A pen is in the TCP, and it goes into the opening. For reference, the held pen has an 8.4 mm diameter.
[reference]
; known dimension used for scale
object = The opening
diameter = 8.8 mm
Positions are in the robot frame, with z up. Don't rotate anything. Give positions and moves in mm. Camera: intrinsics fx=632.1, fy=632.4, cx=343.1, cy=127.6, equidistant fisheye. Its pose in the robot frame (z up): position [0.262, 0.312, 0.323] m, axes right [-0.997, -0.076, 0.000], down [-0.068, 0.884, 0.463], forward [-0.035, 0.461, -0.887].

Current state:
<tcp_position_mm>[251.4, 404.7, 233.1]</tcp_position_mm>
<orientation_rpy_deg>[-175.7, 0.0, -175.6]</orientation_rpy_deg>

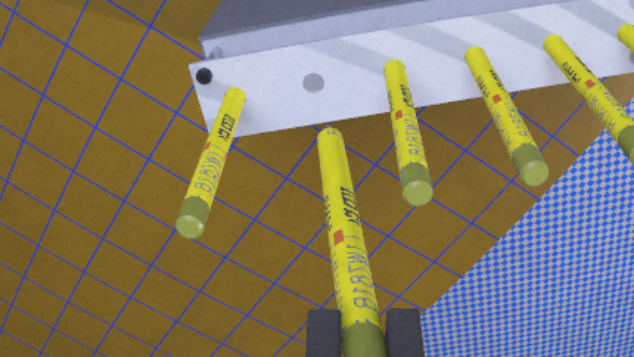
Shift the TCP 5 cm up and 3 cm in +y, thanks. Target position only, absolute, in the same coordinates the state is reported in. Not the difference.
[251.4, 434.7, 283.1]
